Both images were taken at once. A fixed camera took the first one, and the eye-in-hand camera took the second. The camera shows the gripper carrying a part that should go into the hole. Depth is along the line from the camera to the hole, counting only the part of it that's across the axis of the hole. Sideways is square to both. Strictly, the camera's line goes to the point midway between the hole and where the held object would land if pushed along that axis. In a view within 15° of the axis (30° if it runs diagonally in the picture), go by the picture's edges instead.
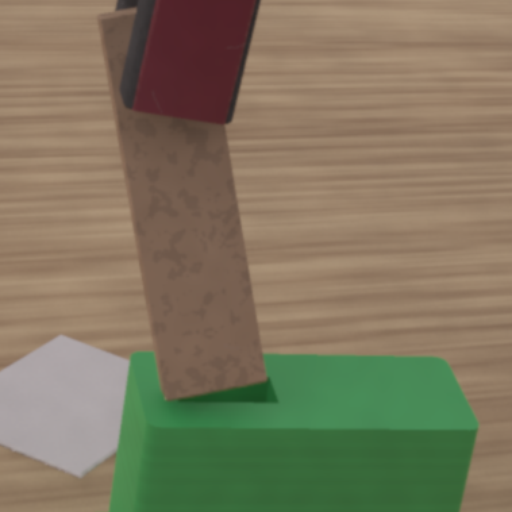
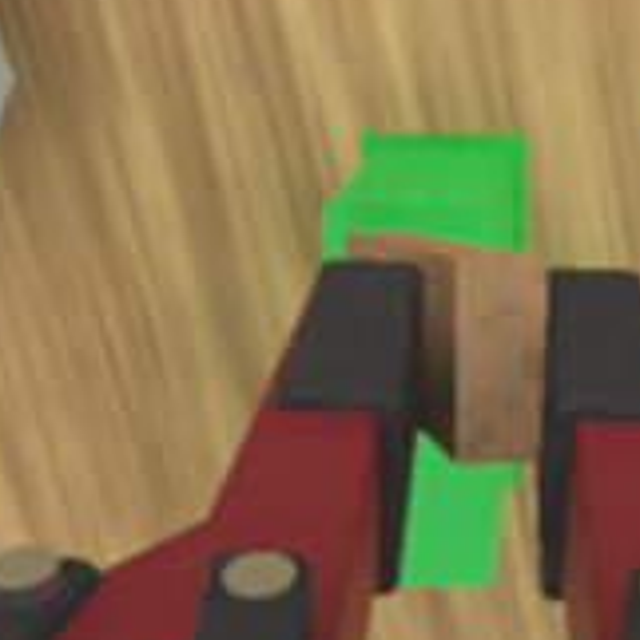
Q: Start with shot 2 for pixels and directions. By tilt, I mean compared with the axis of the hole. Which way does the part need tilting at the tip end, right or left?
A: Right

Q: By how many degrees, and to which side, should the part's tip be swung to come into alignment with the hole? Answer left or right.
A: 12 degrees, right

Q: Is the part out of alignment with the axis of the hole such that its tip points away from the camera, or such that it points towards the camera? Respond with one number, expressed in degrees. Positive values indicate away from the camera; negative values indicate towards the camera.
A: 22

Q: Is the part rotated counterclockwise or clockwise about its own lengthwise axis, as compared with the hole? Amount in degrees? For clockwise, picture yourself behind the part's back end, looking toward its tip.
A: clockwise, 2 deg

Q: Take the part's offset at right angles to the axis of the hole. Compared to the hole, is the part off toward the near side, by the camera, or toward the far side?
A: Toward the near side, 1 mm.

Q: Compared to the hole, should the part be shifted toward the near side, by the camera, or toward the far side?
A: Toward the far side, 1 mm.

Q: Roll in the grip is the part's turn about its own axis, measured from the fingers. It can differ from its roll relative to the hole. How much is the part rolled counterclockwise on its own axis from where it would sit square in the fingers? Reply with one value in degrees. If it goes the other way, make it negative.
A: 2

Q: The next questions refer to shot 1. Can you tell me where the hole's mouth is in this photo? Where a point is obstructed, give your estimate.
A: (224, 389)

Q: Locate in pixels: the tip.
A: (213, 386)

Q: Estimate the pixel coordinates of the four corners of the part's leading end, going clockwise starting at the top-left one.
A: (163, 391), (257, 372), (264, 381), (168, 401)

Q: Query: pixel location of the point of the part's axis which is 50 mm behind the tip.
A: (172, 138)

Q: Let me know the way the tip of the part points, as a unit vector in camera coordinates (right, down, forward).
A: [0.16, 0.98, 0.11]

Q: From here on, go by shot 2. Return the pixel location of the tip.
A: (373, 294)

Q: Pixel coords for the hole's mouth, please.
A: (408, 309)

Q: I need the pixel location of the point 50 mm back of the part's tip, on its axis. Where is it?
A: (444, 331)

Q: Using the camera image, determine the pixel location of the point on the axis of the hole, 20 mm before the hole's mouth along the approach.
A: (386, 355)

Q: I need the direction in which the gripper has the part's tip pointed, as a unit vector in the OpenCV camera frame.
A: [-0.27, -0.05, 0.96]

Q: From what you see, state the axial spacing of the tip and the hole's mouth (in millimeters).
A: 4 mm

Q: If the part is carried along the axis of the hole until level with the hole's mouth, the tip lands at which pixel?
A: (378, 287)

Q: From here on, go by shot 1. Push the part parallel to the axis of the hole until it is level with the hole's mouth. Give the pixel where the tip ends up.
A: (211, 402)
